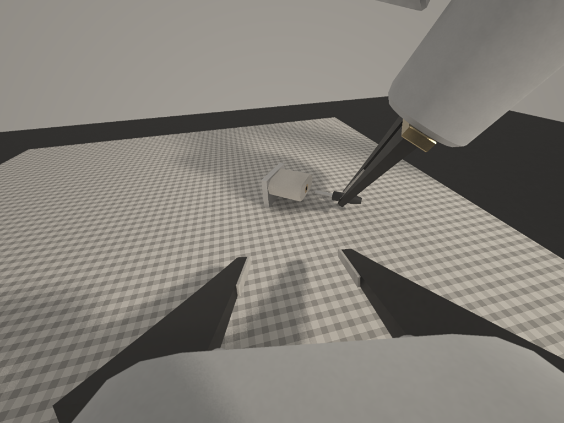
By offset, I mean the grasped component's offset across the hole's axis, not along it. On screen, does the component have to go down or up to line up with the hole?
Up

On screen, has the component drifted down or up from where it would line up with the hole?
Down

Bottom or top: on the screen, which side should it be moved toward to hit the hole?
top
